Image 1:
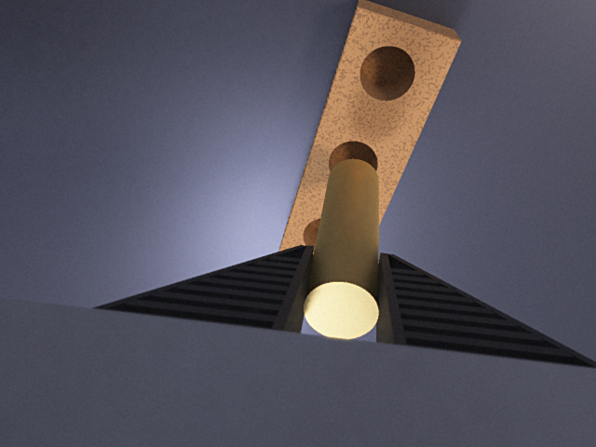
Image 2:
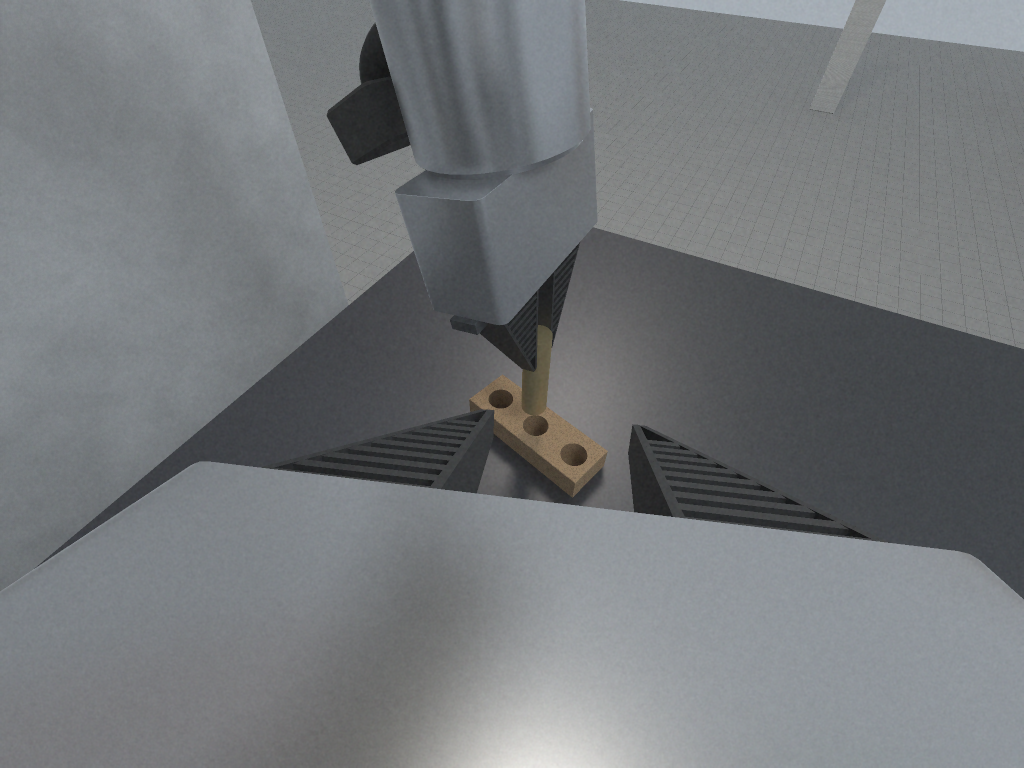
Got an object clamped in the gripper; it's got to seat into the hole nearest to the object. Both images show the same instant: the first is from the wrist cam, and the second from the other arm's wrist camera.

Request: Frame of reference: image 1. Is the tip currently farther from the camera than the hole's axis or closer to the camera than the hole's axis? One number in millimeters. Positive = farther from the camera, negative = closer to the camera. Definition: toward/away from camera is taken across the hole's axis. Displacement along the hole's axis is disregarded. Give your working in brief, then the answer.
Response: Image 1: tip at [353, 182], hole at [353, 163]
Image 2: tip at [533, 405], hole at [535, 425]
Let g be the gap along the axis, d the offset away from image 1's camera, and s the offset to the right in image 1
s ≈ 0.7 mm
In image 1 it looks 5.7 mm out along the axis: 0.42 g + 0.91 d = 5.7
In image 2 it looks 12.6 mm out along the axis: 0.6 g - 0.35 d + 0.72 s = 12.6
Solving: g = 18.8 mm, d = -2.4 mm
Final answer: -2.4

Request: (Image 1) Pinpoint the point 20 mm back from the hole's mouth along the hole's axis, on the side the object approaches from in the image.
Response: [350, 190]

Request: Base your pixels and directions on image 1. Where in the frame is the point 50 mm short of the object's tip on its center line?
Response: [343, 279]

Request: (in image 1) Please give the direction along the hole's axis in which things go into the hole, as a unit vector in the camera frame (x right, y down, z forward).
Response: [0.14, -0.52, 0.84]

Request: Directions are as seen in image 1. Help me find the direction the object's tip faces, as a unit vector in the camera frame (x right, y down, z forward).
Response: [0.14, -0.52, 0.84]

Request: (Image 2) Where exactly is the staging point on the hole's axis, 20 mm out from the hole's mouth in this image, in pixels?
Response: [536, 406]

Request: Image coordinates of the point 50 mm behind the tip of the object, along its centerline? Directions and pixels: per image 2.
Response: [537, 349]

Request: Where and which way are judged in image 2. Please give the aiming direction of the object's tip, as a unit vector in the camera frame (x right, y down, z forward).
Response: [-0.01, 0.65, 0.76]

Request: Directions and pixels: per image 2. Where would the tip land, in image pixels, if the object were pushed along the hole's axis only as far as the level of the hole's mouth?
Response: [532, 423]

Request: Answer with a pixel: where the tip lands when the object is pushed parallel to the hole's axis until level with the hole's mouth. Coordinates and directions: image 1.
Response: [355, 157]

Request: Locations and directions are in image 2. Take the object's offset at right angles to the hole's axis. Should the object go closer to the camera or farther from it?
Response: Closer

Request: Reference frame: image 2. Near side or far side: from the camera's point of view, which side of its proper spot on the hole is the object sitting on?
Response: Far side
